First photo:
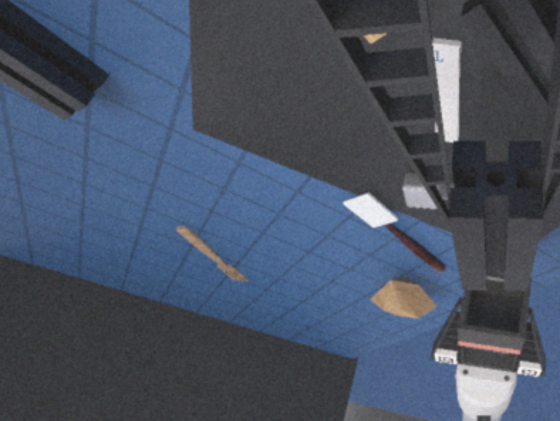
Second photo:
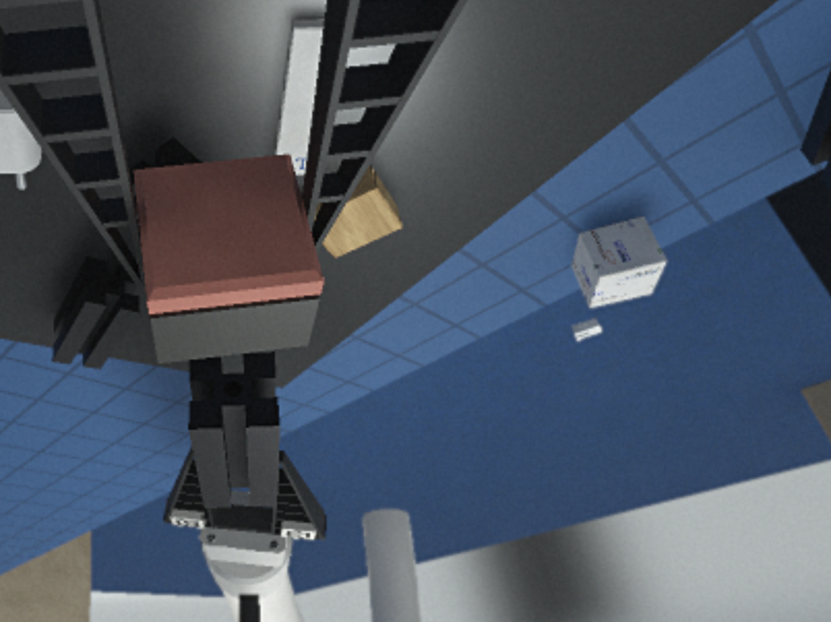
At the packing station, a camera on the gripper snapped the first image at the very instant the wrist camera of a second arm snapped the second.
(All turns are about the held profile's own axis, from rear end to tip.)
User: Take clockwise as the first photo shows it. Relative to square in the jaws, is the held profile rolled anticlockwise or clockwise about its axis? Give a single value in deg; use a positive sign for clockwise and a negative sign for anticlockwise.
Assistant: 8

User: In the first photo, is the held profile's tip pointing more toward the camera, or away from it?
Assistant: away

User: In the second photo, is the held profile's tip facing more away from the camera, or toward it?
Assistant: toward
